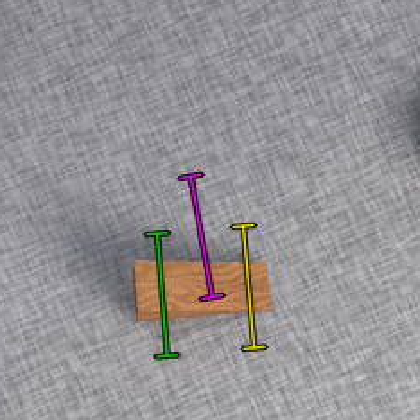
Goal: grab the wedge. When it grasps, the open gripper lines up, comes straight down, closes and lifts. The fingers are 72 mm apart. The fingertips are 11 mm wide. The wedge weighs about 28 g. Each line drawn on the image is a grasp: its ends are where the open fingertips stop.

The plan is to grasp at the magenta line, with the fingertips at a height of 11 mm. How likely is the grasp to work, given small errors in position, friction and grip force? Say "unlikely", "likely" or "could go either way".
unlikely
